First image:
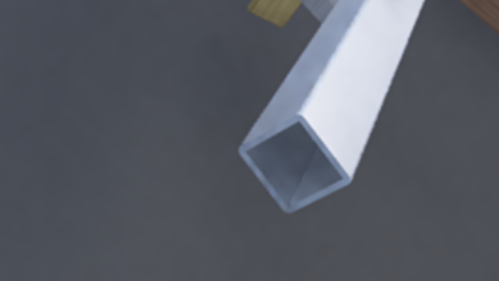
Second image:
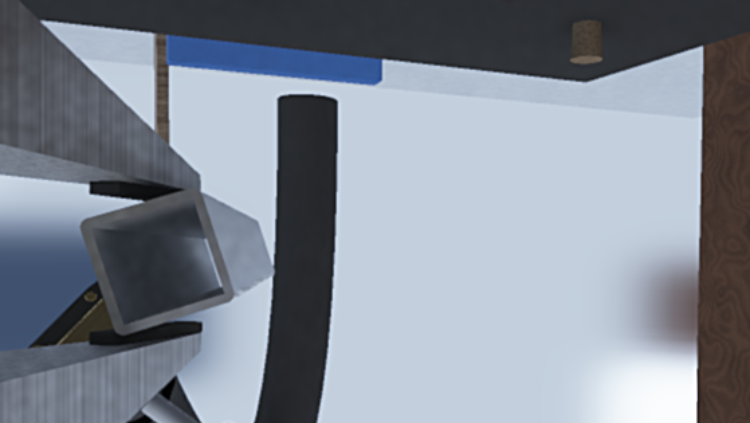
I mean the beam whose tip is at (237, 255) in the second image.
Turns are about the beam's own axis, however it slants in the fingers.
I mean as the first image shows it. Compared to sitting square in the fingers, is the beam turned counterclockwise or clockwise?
Clockwise

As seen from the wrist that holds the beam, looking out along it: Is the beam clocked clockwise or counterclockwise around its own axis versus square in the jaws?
Counterclockwise

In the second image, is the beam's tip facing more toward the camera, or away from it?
Away

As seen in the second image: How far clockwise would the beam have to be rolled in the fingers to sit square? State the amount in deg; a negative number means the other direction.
18

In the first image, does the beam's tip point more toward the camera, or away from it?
Toward
